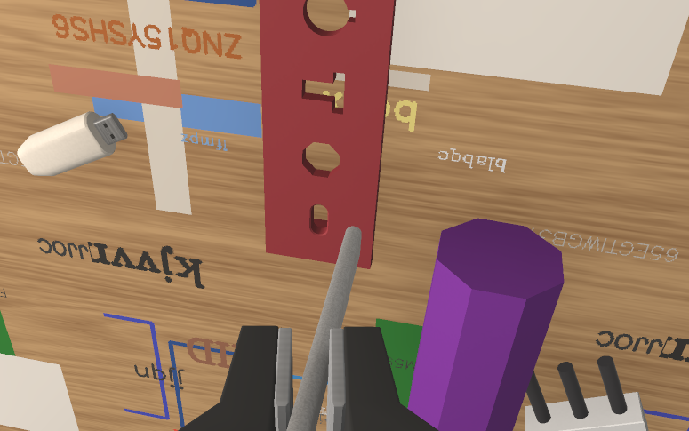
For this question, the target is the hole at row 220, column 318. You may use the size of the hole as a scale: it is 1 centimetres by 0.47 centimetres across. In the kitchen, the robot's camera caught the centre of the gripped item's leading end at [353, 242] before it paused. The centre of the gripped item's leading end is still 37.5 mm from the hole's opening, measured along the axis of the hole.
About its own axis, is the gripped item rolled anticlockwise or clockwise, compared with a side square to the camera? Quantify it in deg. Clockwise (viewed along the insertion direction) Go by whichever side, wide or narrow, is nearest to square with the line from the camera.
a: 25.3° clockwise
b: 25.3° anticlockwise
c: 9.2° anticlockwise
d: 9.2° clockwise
c
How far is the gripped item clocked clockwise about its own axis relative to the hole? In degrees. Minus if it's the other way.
0.0
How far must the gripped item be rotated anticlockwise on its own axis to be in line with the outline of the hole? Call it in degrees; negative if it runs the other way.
0.0
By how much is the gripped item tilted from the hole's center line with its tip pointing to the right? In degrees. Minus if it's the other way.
-1.6
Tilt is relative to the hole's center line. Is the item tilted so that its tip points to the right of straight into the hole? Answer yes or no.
no
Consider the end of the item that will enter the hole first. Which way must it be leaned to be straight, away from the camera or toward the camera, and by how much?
Toward the camera, 2.2°
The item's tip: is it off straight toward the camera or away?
Away, by 2.2°.
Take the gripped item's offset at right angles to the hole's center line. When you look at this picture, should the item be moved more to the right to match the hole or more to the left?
left
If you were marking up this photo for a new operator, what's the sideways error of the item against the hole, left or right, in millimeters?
Right, 9.7 mm
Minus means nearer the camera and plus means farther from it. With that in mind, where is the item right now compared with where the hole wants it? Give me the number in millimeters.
-24.9 mm
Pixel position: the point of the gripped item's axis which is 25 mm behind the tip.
[332, 316]
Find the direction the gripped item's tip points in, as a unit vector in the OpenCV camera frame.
[0.17, -0.57, 0.81]
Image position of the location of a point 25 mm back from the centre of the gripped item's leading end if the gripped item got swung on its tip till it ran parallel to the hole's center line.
[328, 318]
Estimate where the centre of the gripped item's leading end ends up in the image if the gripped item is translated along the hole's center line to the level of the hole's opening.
[380, 160]
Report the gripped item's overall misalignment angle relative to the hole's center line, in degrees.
2.7°
